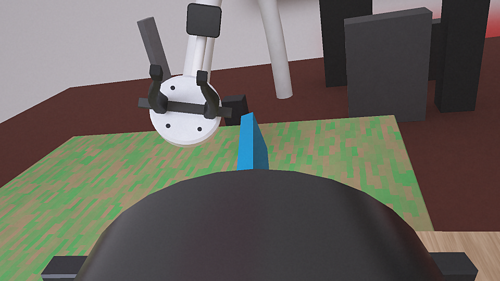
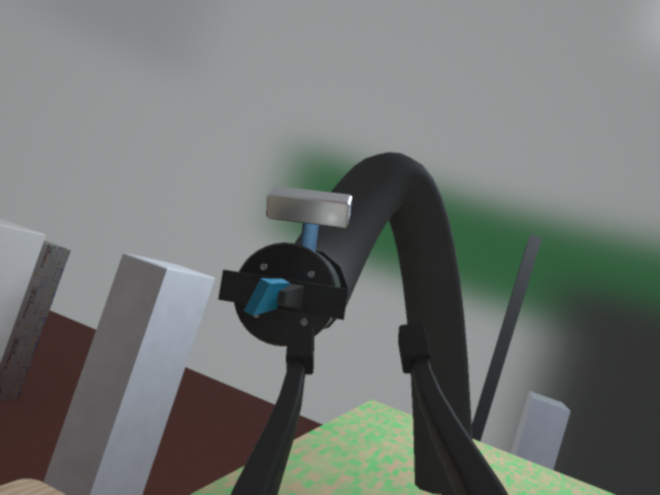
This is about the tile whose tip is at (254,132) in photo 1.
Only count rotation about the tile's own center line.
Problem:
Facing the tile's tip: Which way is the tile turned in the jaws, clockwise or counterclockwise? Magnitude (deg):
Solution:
19° clockwise
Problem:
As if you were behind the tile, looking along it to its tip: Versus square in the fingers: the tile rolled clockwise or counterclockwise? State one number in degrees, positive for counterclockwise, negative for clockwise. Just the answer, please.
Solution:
19
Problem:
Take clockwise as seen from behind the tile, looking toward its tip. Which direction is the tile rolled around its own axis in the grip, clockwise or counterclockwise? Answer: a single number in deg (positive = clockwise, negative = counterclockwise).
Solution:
-19
